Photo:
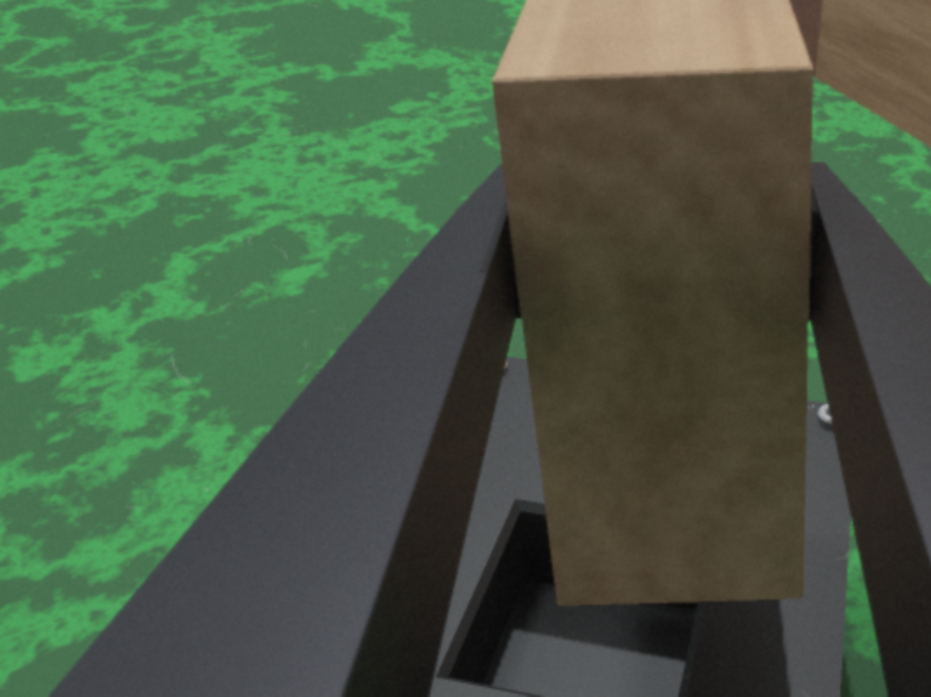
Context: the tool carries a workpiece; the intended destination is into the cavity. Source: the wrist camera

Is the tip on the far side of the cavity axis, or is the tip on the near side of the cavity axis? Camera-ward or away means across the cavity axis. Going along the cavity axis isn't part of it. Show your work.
Tip at (679, 514), cavity at (588, 599)
Gap along the axis ≈ 22.2 mm
Pushed straight in, it lands at (675, 603)
Its miss has a component of 4.2 px to the near side
Scale that way ≈ 4.49 px/mm
Offset = 4.2 / 4.49 = 0.9 mm
Answer: near side
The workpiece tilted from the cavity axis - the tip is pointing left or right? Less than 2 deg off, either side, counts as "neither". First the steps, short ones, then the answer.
Tip at (679, 514)
50 mm back along its center line: (666, 265)
If it were straight, that would be at (688, 270)
The difference has a component of 21.9 px left
At about 6.62 px/mm, that's 21.9 / 6.62 = 3.3 mm
Its rear end leans asin(3.3 / 50) = 4° that way, so its tip points right
Answer: right
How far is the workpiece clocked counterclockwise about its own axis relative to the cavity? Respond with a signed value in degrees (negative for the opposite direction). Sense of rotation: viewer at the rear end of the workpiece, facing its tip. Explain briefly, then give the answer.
Across its tip, its midline runs from (568, 518) to (790, 511)
Matched to the cavity, that would run from (572, 502) to (790, 527)
So it's rolled about 11° counterclockwise
Answer: 11
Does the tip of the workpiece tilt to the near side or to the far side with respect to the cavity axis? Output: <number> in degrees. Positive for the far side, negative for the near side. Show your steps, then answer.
Tip at (679, 514)
50 mm back along its center line: (666, 265)
If it were straight, that would be at (688, 270)
The difference has a component of 5.4 px to the far side
At about 3.6 px/mm, that's 5.4 / 3.6 = 1.5 mm
Its rear end leans asin(1.5 / 50) = 2° that way, so its tip points to the near side
Answer: -2
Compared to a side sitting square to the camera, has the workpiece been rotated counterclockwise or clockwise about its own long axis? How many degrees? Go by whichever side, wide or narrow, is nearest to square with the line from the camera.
clockwise, 2 deg
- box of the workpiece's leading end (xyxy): [557, 437, 803, 607]
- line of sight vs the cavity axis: 40 deg
